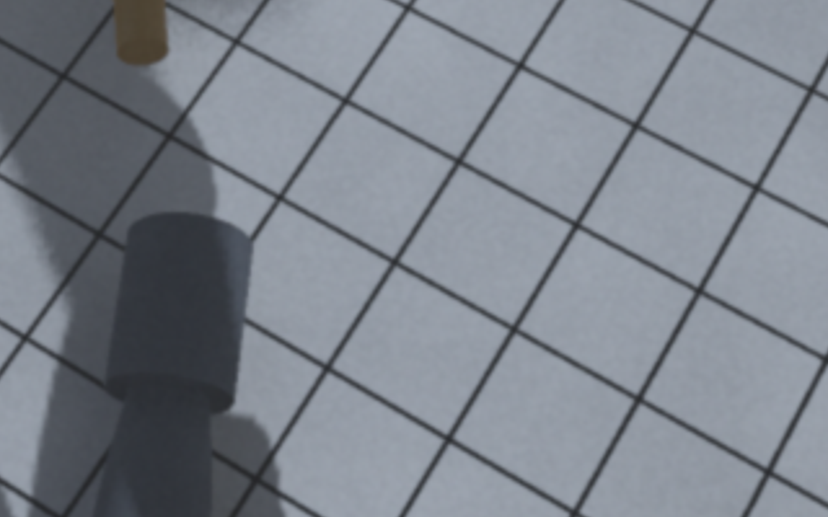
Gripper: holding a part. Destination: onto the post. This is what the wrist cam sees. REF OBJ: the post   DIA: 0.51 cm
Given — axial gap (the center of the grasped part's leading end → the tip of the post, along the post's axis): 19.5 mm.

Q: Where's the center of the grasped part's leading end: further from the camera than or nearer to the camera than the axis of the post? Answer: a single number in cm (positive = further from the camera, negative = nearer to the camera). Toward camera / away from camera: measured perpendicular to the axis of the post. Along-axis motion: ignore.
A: 0.09
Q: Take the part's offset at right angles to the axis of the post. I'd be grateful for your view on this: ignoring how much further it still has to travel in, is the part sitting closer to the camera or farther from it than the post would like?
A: farther
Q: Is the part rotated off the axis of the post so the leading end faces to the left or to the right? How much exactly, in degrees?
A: 11° right
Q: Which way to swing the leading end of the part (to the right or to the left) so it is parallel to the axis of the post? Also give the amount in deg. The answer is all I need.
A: 11° left
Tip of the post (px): (142, 51)
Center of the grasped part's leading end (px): (190, 238)
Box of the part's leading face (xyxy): [128, 210, 253, 264]
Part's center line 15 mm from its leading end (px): (169, 392)
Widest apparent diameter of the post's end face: 53 px
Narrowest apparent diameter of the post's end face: 28 px
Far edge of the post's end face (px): (144, 65)
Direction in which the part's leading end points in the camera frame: [0.15, -0.94, 0.31]
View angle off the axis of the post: 58°
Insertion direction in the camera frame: [-0.05, -0.94, 0.33]
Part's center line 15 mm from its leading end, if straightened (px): (202, 393)
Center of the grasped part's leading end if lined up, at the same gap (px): (155, 237)
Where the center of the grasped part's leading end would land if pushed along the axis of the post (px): (175, 54)
